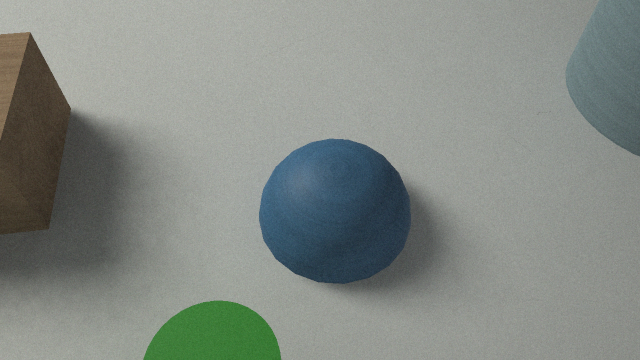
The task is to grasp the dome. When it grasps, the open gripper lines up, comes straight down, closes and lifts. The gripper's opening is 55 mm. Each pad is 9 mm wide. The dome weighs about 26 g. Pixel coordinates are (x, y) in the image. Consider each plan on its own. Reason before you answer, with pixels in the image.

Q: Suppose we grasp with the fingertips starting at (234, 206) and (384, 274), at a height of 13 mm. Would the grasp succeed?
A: Way in: clear.
The fingers overlap it by 9 mm from their tips.
They meet a corner or a slope.
That's too steep for friction to hold.
Answer: No.

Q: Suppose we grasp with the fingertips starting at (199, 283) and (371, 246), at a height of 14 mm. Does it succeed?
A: Way in: a finger hits the dome at (371, 227).
Answer: No
